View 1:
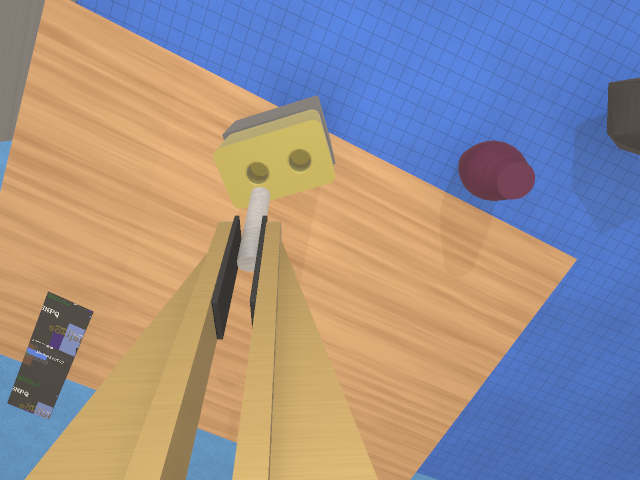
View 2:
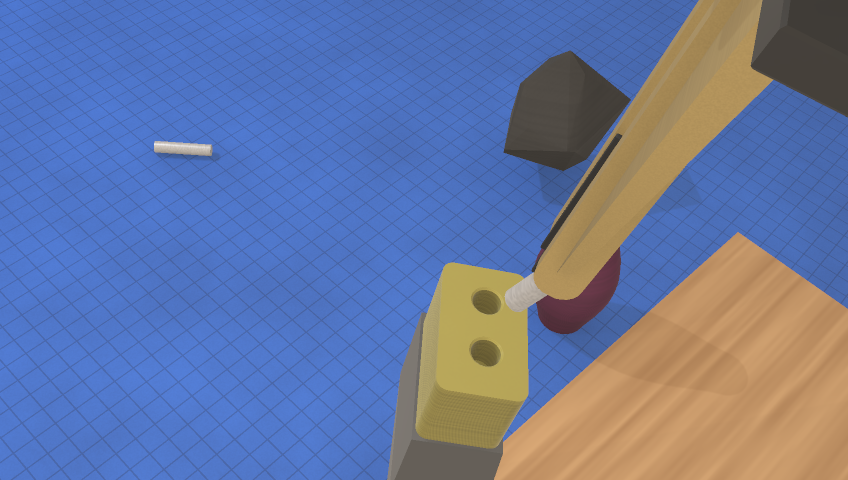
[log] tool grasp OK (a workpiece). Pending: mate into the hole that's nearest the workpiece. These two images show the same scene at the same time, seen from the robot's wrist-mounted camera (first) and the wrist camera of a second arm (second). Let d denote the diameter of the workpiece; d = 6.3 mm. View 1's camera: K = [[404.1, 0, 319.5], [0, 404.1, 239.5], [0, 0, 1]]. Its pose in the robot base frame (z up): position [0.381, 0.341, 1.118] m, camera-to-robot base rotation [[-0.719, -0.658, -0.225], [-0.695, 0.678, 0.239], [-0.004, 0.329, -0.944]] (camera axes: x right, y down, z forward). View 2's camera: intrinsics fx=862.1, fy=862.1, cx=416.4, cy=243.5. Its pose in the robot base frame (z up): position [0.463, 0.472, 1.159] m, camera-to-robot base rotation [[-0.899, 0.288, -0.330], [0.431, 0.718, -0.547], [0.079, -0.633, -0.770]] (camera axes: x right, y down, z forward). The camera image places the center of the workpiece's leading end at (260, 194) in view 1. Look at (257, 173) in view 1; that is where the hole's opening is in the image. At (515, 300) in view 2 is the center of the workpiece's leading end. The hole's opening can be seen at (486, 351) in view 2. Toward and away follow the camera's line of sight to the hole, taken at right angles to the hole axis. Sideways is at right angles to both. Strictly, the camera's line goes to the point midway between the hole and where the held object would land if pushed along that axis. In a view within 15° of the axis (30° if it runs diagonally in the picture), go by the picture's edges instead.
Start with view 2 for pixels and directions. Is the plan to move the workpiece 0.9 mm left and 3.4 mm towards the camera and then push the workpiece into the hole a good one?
Not yet. Tilt the workpiece's back end 19.8 deg left, pivoting on its leading end. Then make that move, and push it straight in.
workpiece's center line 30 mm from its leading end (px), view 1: (248, 262)
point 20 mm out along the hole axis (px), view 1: (250, 191)
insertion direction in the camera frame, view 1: [-0.03, -0.43, 0.90]
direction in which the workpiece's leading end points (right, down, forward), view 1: [0.01, -0.71, 0.71]
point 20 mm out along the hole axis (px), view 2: (507, 309)
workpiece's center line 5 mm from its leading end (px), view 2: (527, 292)
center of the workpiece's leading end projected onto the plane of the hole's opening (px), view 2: (493, 343)
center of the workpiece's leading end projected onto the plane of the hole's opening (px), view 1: (266, 176)
